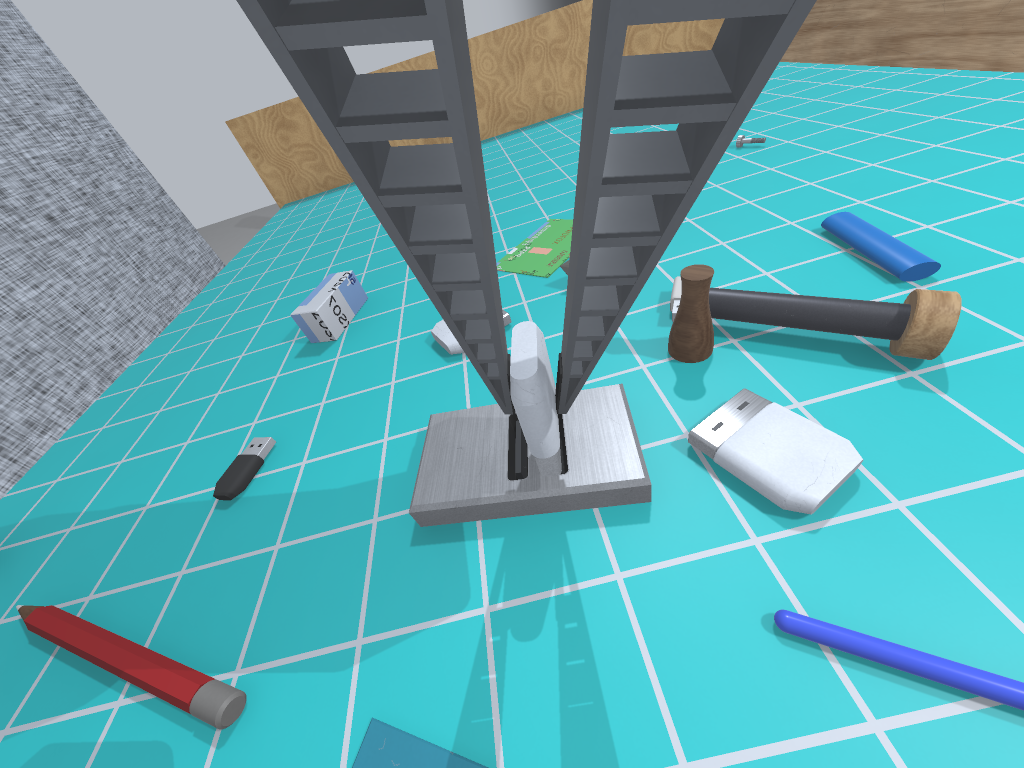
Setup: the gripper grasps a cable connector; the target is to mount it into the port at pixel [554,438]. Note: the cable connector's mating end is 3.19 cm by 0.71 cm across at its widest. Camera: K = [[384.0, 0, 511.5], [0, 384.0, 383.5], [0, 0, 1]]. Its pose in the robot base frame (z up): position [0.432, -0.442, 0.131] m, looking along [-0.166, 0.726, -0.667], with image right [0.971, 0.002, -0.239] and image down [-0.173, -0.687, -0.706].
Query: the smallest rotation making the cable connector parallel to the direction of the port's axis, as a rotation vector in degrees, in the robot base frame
[0, 0, 0]
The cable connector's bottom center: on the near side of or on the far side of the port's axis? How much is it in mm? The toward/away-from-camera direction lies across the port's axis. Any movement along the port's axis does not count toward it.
Near side, 7 mm
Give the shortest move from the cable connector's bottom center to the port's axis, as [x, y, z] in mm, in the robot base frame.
[0.9, 6.8, 0.0]
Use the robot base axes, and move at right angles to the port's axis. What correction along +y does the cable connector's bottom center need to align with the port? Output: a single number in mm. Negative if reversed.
+7
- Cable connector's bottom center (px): [549, 437]
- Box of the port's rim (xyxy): [543, 406, 568, 476]
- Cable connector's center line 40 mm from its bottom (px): [525, 351]
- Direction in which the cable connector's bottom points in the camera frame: [0.24, 0.71, 0.67]
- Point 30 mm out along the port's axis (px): [540, 383]
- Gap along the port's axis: 10 mm
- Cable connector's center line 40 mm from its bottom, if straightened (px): [525, 351]
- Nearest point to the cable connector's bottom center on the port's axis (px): [550, 422]
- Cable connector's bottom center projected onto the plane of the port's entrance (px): [553, 453]
